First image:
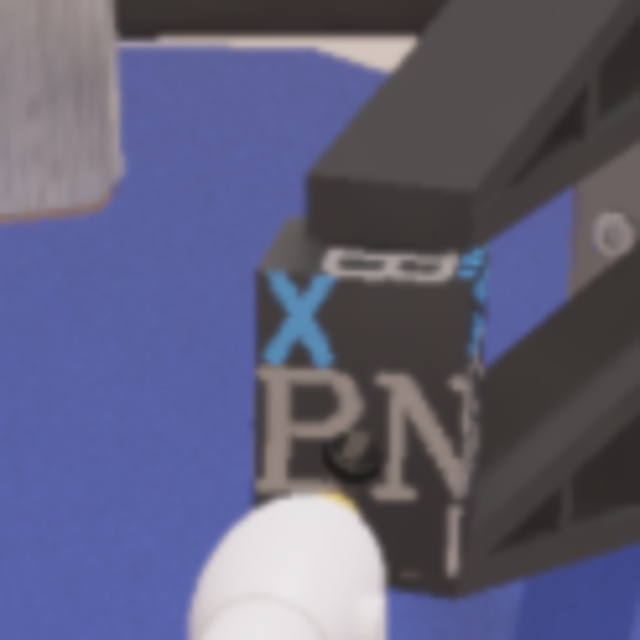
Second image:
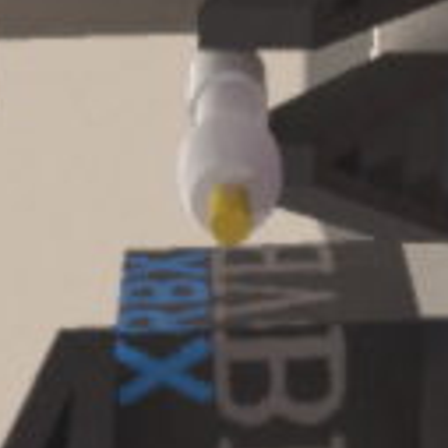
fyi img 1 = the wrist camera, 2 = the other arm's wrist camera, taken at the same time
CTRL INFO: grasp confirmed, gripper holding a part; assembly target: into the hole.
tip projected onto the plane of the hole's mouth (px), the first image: x=377, y=393

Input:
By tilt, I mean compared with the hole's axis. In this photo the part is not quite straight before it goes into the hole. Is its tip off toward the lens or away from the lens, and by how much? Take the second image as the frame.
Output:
Away from the lens, 2°

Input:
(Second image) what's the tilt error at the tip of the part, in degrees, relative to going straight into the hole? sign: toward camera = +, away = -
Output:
-2°
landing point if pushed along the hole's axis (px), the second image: x=234, y=349
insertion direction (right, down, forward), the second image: [0.03, 0.45, -0.89]
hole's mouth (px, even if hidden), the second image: x=297, y=326
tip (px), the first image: x=328, y=523
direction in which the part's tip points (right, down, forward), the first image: [0.18, -0.45, 0.87]
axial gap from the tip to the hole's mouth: 27.9 mm
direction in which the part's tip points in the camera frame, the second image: [0.02, 0.48, -0.88]

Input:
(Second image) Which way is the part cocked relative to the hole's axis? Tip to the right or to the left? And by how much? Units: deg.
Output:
0°
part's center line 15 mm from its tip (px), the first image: x=286, y=612
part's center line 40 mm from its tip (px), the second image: x=228, y=90
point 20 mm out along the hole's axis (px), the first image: x=314, y=556
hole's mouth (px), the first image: x=351, y=460

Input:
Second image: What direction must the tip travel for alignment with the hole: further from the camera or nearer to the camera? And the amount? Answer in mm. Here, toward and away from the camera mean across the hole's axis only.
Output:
nearer, 1.5 mm

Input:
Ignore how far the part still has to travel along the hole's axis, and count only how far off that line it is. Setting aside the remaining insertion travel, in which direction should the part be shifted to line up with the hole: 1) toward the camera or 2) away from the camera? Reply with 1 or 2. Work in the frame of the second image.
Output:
1

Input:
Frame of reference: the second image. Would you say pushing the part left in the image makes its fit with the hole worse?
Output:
Yes

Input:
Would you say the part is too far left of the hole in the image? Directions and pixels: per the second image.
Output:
Yes
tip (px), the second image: x=230, y=226
